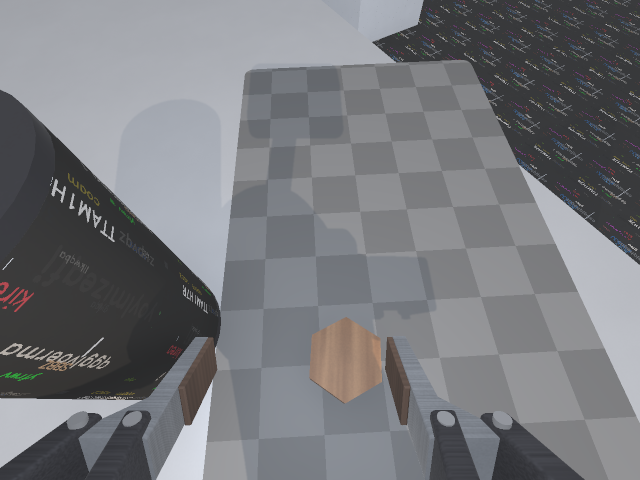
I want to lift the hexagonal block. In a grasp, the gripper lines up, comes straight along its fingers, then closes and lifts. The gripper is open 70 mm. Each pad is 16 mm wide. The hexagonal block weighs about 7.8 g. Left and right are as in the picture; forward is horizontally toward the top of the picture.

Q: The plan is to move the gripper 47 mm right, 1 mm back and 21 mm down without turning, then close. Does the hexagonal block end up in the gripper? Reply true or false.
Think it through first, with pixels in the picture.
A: Open fingertips: (329, 361) and (479, 361)
Their height above the table: 13 mm
Way in: a finger hits the hexagonal block at (322, 387).
Answer: false
